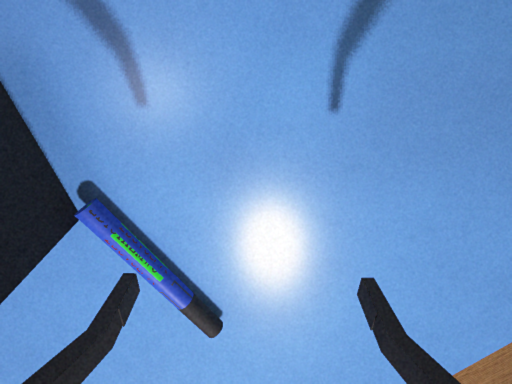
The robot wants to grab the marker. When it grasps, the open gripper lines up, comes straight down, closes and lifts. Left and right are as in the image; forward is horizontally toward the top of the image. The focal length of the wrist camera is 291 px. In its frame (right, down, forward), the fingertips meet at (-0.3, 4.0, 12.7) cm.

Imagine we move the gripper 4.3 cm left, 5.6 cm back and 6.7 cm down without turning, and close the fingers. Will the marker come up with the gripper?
Yes

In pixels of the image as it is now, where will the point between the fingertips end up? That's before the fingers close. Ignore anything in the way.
(193, 269)

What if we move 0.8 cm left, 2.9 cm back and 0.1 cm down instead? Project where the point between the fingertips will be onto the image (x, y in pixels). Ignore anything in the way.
(233, 325)

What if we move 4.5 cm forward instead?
(247, 193)
